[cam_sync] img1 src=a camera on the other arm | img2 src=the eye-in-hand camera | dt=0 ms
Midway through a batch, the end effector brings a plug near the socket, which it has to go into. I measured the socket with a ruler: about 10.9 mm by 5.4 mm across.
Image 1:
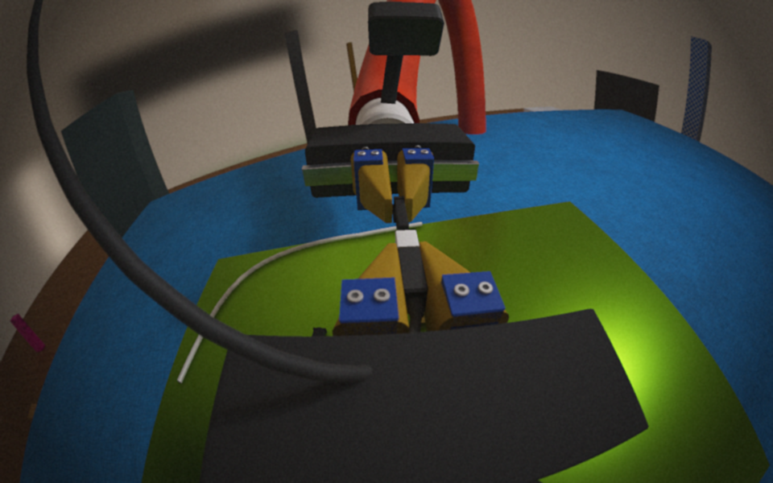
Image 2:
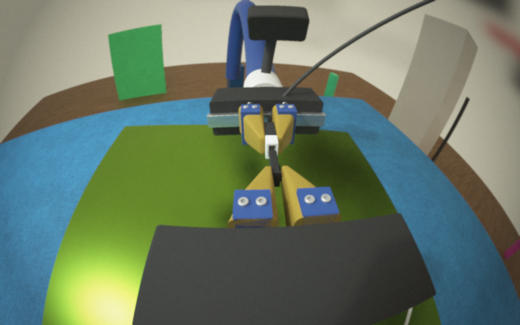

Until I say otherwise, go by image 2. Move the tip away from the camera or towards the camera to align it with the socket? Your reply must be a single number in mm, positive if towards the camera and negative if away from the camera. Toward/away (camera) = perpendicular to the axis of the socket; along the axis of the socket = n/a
0.0
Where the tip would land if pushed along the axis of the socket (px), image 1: x=405, y=242

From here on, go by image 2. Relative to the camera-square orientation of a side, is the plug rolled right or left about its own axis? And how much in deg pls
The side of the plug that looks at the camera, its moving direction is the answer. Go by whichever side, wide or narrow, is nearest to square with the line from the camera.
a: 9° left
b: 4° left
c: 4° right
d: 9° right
d
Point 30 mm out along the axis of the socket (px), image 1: x=399, y=207
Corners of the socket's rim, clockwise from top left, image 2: x=268, y=145, x=275, y=145, x=275, y=157, x=268, y=157

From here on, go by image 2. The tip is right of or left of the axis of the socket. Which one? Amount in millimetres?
0.0 mm
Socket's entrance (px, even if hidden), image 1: x=405, y=242
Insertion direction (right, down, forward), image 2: [-0.03, -0.62, 0.78]
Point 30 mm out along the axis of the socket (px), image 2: x=275, y=178
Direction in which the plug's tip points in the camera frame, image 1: [0.06, 0.63, -0.77]
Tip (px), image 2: x=272, y=156
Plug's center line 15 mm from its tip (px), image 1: x=400, y=216
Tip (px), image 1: x=403, y=234
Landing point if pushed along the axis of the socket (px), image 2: x=272, y=151
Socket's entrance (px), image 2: x=272, y=151
